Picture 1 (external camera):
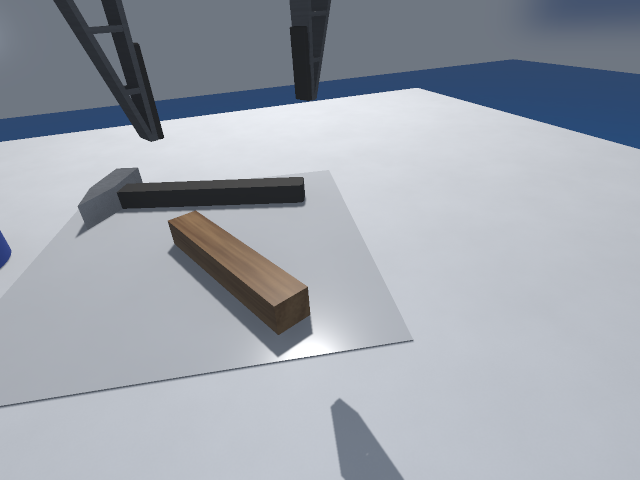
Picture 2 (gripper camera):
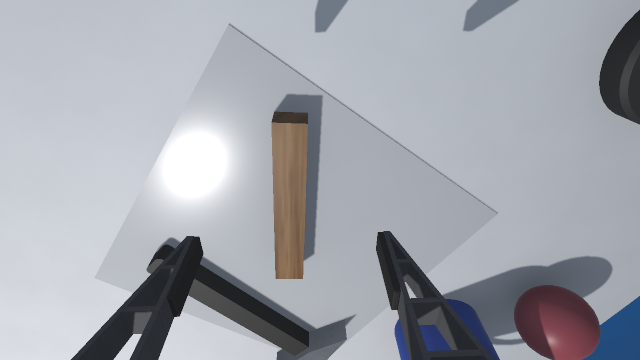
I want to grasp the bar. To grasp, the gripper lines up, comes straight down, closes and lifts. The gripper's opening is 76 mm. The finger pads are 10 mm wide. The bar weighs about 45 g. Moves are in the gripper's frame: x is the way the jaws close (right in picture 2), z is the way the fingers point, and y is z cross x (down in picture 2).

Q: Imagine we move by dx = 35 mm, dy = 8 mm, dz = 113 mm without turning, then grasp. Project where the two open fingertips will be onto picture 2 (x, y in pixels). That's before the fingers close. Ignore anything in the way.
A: (293, 147) and (396, 146)

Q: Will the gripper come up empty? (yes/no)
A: yes

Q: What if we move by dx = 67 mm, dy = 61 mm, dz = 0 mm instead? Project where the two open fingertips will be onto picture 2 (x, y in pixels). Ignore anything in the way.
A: (350, 329) and (491, 324)

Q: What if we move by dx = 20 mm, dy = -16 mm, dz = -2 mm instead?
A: (243, 217) and (429, 213)

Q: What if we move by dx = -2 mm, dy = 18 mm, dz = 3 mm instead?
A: (206, 269) and (367, 265)

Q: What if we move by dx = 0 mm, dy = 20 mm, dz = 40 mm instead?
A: (227, 224) and (361, 221)
